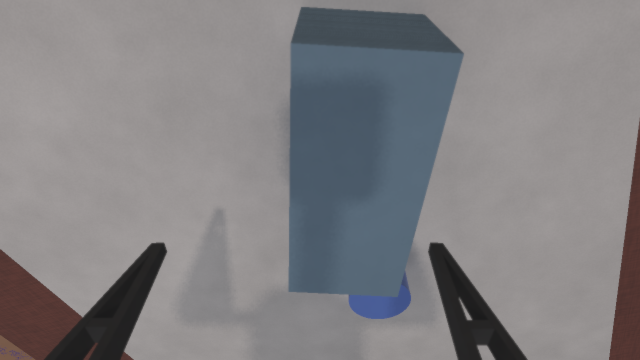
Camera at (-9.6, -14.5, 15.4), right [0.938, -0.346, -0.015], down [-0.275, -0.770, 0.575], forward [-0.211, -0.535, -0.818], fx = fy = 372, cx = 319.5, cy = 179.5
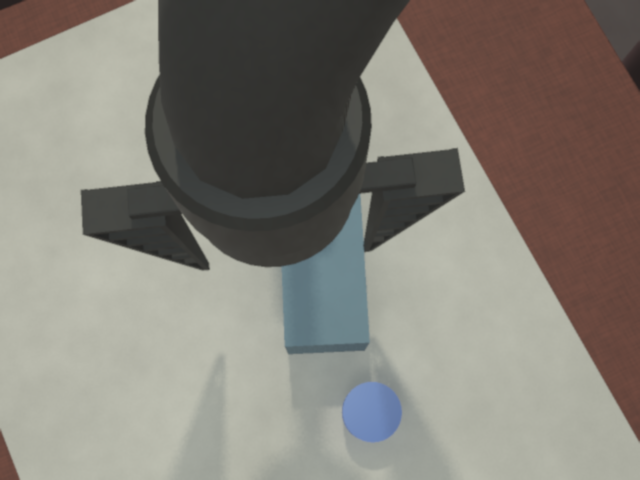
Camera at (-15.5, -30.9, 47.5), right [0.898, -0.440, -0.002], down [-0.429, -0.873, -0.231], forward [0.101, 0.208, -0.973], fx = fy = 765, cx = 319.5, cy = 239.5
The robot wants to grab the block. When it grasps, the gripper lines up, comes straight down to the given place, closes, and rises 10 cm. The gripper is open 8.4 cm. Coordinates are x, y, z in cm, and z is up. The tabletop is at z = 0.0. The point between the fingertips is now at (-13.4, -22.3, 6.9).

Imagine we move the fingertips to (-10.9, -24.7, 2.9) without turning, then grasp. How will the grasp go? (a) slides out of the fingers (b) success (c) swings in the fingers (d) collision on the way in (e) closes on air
b

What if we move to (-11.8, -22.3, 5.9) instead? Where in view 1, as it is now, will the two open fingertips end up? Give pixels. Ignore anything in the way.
(215, 213) and (468, 213)

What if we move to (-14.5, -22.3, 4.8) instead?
(161, 212) and (386, 212)

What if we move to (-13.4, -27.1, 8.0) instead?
(229, 355) and (460, 357)

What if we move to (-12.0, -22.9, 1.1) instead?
(244, 155) and (432, 154)

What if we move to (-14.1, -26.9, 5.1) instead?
(225, 293) and (421, 294)

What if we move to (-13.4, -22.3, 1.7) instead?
(207, 161) and (402, 160)

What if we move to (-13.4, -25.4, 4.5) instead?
(228, 256) and (430, 256)

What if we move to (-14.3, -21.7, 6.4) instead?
(135, 231) and (392, 231)
